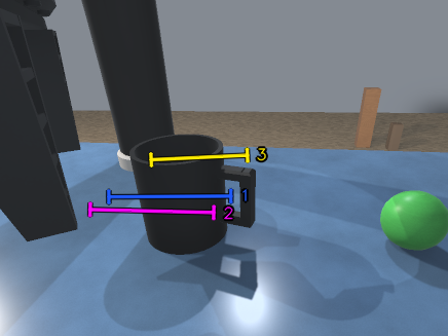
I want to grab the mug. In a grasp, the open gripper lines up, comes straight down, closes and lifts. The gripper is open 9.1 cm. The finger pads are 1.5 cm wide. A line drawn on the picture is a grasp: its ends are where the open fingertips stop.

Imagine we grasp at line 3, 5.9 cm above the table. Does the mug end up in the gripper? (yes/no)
no
